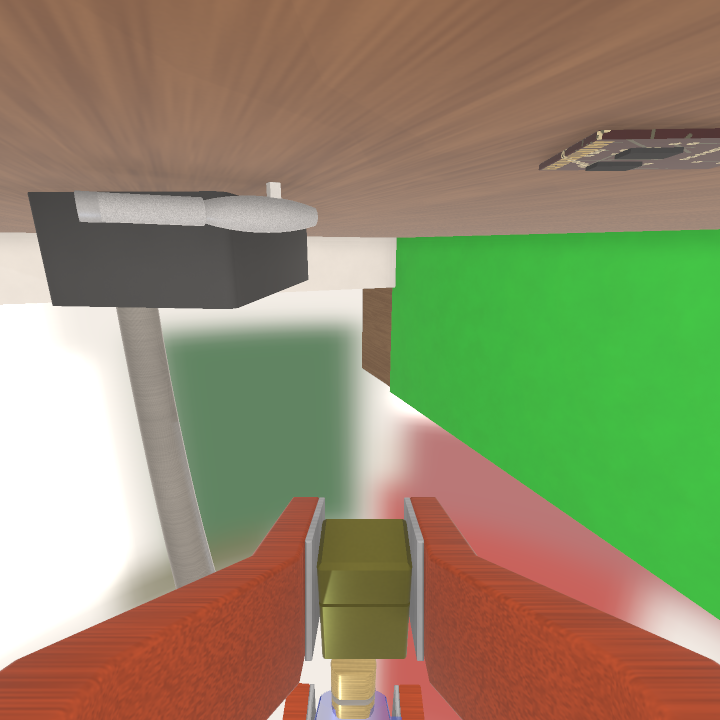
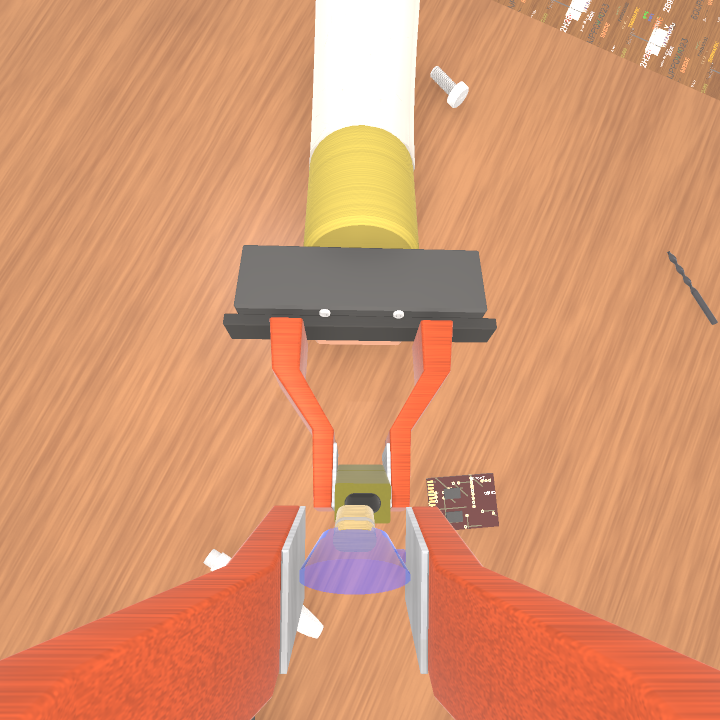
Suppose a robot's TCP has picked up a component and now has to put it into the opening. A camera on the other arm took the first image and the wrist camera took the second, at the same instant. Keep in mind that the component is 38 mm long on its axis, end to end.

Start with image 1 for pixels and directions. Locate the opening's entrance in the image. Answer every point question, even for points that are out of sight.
(364, 628)

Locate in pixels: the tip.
(353, 661)

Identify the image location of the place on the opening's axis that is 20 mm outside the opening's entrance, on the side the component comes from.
(364, 678)

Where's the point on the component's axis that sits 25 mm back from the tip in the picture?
(352, 717)

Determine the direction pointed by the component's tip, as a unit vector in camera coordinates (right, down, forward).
[0.02, -0.92, -0.39]

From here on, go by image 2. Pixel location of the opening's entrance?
(362, 503)

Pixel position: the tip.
(355, 514)

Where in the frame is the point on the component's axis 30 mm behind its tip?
(354, 559)

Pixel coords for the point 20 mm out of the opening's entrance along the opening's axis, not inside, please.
(364, 525)

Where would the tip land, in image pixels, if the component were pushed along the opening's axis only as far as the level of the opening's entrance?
(354, 501)

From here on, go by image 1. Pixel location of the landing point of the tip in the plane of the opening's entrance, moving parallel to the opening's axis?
(353, 630)

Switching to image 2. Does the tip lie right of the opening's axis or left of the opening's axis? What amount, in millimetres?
left, 3 mm

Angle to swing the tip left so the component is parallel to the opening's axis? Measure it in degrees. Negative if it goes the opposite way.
1

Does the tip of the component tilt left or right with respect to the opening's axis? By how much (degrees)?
right, 1°

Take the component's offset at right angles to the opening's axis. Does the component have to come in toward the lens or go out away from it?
out

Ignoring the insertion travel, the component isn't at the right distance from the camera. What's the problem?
It's too close to the camera.

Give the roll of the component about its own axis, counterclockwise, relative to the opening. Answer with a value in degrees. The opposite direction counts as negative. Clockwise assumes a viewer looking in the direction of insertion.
0

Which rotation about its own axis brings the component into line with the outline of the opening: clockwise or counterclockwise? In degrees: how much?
0°

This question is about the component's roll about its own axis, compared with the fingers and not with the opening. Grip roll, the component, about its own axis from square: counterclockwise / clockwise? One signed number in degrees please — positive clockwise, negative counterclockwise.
0

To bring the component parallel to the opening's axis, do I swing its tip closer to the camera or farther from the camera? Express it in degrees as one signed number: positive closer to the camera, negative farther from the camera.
0
